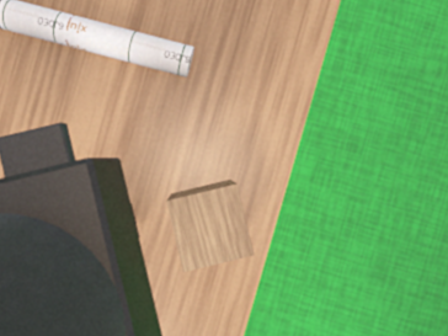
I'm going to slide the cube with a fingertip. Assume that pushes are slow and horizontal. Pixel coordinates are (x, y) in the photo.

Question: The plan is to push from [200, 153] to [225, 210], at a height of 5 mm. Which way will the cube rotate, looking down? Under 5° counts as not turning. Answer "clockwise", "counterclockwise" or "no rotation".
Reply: clockwise

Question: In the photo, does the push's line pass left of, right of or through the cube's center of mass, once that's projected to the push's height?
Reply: Right of it

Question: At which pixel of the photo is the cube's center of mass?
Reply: [209, 221]

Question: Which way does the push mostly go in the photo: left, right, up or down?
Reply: down
